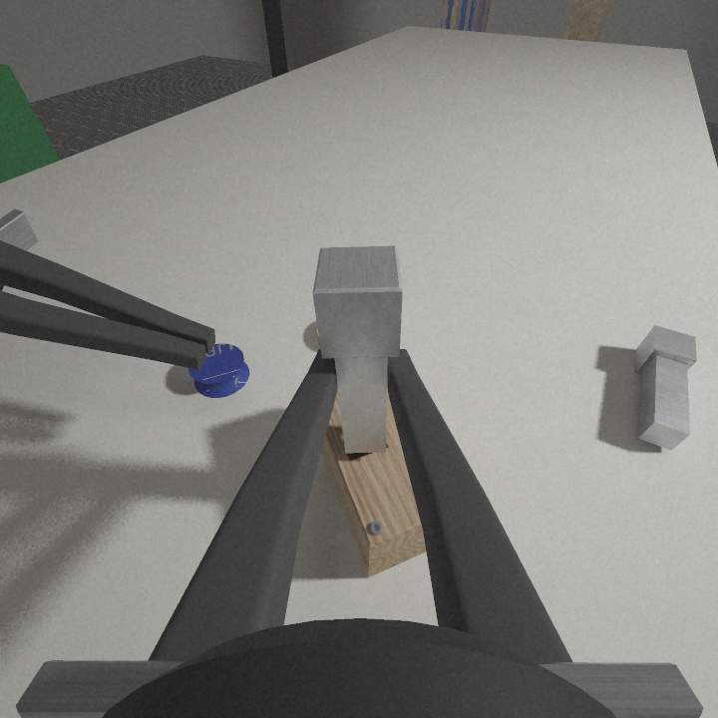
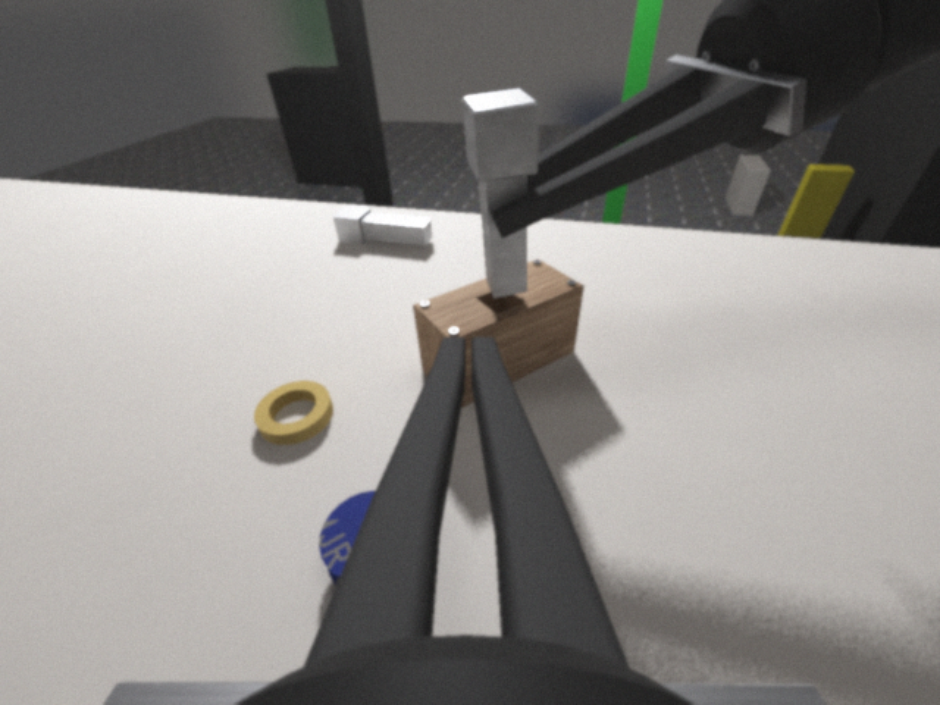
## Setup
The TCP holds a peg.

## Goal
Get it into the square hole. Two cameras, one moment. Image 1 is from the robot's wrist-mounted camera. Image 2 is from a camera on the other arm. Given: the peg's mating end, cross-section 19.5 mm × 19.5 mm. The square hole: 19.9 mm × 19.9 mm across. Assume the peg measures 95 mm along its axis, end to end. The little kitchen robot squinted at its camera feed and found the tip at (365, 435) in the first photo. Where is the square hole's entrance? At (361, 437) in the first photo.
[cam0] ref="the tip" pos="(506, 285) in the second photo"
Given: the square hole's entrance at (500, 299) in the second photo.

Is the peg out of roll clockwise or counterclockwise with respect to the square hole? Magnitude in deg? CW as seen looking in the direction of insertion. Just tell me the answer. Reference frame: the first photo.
Clockwise, 22°

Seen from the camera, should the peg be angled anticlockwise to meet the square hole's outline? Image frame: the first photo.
Yes

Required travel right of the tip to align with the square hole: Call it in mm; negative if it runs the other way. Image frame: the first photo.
-2

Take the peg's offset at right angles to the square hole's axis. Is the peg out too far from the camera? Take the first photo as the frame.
No

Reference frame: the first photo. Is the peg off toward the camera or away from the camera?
toward the camera

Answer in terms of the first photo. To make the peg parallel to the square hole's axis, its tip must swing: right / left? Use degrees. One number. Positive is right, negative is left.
-2

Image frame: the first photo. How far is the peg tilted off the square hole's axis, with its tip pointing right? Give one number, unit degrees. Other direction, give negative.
2

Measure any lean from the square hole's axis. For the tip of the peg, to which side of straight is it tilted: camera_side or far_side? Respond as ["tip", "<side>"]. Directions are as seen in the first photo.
["tip", "camera_side"]

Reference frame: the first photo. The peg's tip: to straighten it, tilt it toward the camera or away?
Away, by 3°.
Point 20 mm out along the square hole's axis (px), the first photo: (361, 415)
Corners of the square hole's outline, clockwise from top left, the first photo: (337, 428), (371, 416), (387, 446), (350, 460)
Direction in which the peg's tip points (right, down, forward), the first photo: [0.03, 0.71, 0.70]
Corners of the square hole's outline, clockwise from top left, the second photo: (476, 297), (503, 287), (524, 301), (496, 313)
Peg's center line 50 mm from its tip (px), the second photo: (502, 201)
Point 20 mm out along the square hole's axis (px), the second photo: (500, 269)
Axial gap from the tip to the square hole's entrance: 8 mm
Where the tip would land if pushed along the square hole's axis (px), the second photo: (505, 297)
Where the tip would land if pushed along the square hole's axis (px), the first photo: (365, 443)

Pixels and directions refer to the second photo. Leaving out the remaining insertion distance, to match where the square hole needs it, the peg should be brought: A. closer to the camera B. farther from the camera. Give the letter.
A

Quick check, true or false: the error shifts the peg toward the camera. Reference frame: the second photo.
False

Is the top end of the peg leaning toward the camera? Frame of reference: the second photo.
Yes

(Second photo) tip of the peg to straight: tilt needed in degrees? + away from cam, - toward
-3°
